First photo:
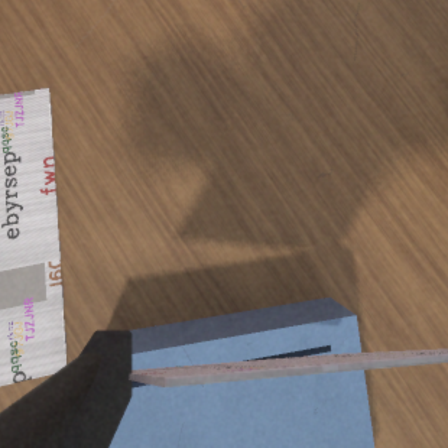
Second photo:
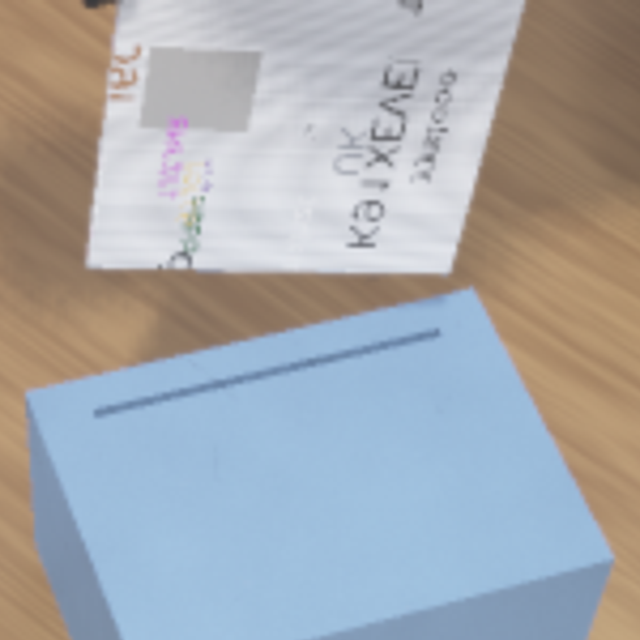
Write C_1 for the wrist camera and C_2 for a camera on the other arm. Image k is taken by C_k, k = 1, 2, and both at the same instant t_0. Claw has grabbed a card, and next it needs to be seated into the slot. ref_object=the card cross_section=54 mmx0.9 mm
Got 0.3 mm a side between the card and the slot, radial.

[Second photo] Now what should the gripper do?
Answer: Swing the card's tail end 6.1° to the left and 14.2° nearer to the camera, pivoting on its tip. Turn it 6.4° anticlockwise, as seen from its tail end. Move the card 1.0 mm to the right and 3.9 mm nearer to the camera. Then push it straight in.
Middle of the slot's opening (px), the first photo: x=228, y=367
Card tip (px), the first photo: x=232, y=364
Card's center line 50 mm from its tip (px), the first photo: x=300, y=363
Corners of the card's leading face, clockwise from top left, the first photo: x=119, y=371, x=333, y=354, x=333, y=358, x=119, y=375
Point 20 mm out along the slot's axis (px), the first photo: x=232, y=388
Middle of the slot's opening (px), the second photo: x=270, y=372
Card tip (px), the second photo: x=272, y=270
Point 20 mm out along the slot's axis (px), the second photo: x=279, y=270
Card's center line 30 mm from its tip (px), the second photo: x=314, y=63
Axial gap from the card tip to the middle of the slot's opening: 16.0 mm
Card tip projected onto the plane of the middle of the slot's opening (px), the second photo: x=265, y=351
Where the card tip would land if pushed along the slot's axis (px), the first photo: x=229, y=349
